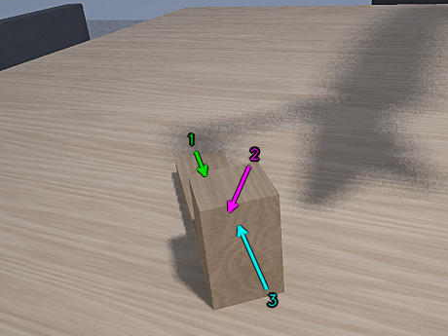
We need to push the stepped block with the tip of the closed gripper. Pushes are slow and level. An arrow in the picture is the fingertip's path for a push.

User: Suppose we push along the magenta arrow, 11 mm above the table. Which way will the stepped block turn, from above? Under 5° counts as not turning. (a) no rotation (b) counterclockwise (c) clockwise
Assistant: b
